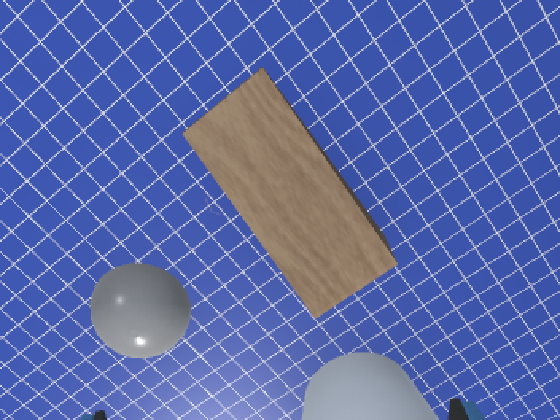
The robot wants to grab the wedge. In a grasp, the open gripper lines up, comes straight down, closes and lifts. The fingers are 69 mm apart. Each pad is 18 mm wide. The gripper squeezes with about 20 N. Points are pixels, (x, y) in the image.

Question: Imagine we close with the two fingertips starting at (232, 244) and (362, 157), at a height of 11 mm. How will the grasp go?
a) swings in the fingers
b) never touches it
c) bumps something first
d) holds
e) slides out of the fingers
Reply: d
